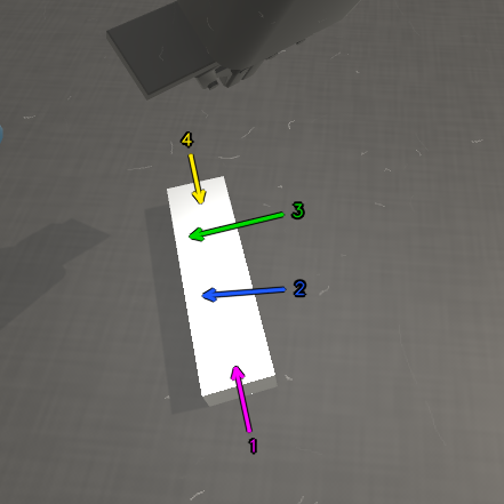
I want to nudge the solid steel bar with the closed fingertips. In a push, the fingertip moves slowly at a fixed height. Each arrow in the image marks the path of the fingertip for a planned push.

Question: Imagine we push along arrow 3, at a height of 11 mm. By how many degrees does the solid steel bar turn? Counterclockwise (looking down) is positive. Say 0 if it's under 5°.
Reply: 30
